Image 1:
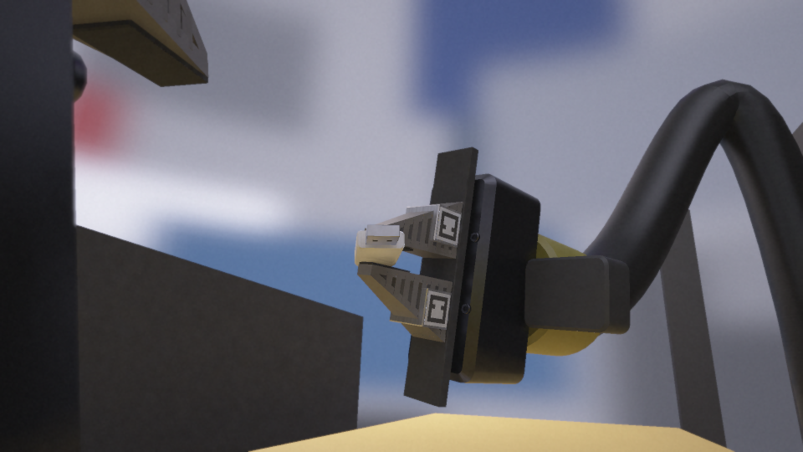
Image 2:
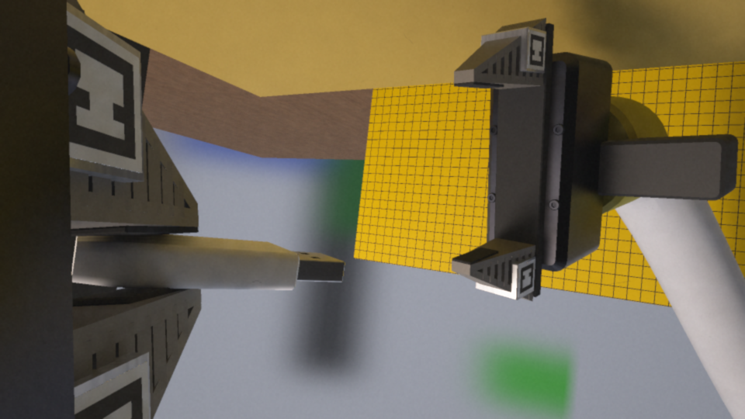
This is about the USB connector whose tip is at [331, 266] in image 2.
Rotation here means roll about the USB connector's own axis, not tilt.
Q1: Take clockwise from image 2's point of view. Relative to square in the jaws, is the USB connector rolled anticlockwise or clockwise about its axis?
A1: Clockwise
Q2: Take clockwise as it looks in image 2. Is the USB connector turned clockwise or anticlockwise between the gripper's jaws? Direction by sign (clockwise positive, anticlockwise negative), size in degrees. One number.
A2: +9
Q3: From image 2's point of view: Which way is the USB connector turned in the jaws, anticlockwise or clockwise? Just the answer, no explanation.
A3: Clockwise
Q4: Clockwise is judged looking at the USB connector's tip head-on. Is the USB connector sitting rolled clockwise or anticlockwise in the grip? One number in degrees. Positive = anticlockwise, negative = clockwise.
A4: +9
